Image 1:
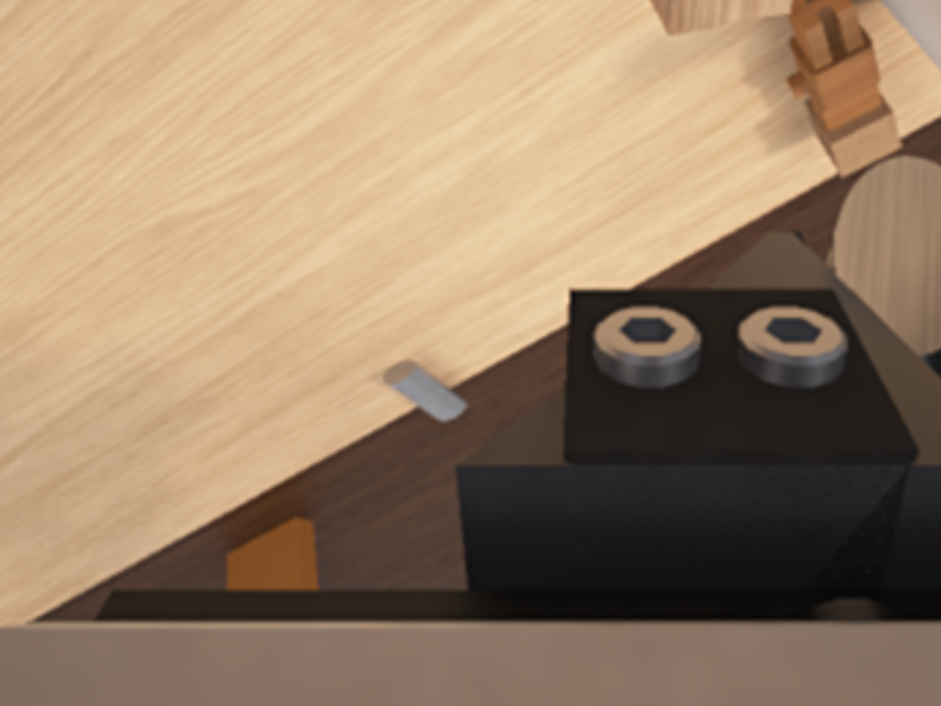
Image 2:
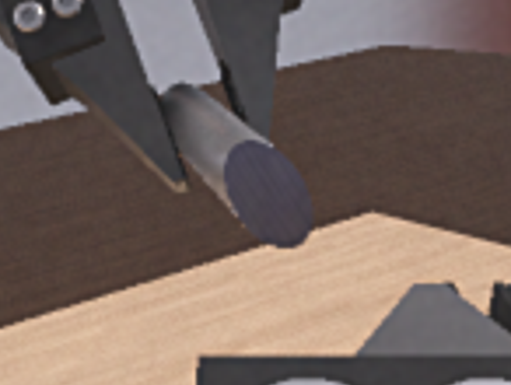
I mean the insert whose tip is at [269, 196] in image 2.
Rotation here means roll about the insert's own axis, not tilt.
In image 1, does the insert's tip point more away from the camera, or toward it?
away
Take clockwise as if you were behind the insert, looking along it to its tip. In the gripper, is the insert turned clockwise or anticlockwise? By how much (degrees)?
clockwise, 14°
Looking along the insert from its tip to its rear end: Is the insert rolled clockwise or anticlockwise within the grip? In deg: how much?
anticlockwise, 14°
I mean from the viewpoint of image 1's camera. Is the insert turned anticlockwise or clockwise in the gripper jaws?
clockwise
